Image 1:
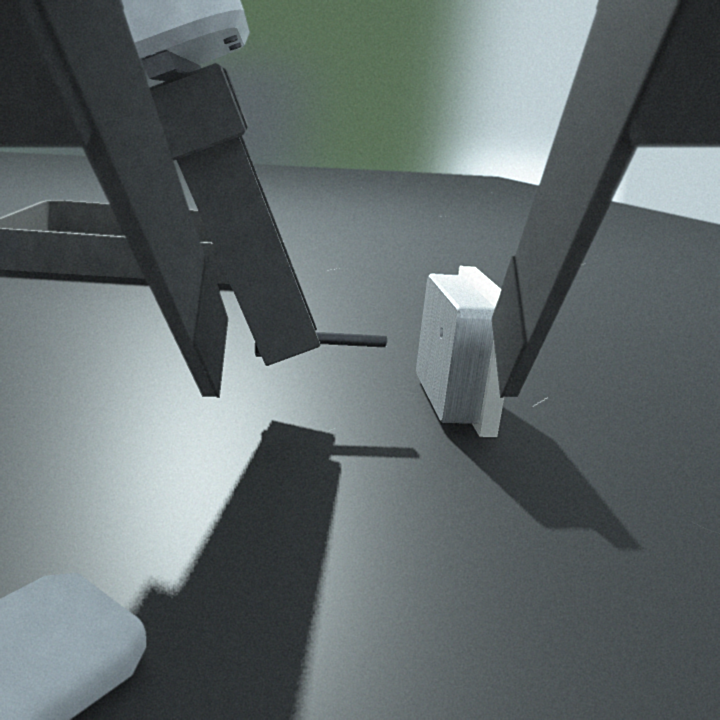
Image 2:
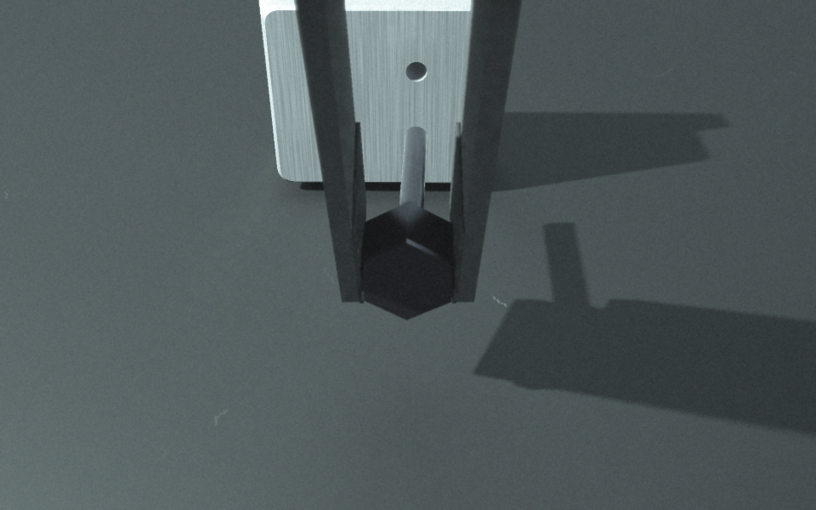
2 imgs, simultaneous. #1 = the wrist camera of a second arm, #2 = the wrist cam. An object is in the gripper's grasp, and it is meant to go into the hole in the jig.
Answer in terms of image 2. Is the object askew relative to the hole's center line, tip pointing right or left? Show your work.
Tip at [416, 135]
50 mm back along its center line: [407, 266]
If it were straight, that would be at [414, 266]
The difference has a component of 7.0 px left
At about 5.25 px/mm, that's 7.0 / 5.25 = 1.3 mm
Its rear end leans asin(1.3 / 50) = 1° that way, so its tip points right
Final answer: right
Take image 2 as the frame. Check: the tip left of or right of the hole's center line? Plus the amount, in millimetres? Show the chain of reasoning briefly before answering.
Tip at [416, 135], hole at [416, 71]
Gap along the axis ≈ 23.3 mm
Pushed straight in, it lands at [416, 89]
Its miss has a component of 0.4 px right
Scale that way ≈ 3.9 px/mm
Offset = 0.4 / 3.9 = 0.1 mm
Final answer: right, 0.1 mm
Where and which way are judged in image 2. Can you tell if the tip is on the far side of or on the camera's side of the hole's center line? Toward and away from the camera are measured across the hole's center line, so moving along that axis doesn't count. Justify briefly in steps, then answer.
Image 2: tip at [416, 135], hole at [416, 71]
Image 1: tip at [386, 341], hole at [441, 332]
Let g be the gap along the axis, d the offset away from image 2's camera, and s the offset to the right in image 2
s ≈ 0.1 mm
In image 2 it looks 14.7 mm out along the axis: 0.43 g + 0.9 d = 14.7
In image 1 it looks 22.9 mm out along the axis: 0.97 g + 0.08 d - 0.24 s = 22.9
Solving: g = 23.2 mm, d = 5.2 mm
Final answer: far side
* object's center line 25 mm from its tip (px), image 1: [327, 338]
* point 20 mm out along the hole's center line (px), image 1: [395, 330]
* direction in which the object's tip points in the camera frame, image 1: [0.99, 0.05, 0.11]
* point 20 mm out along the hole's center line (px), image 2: [416, 109]
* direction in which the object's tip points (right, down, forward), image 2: [0.04, -0.61, 0.79]
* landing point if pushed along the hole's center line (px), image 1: [439, 344]
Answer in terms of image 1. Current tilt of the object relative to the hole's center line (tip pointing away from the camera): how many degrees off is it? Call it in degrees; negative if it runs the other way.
-1
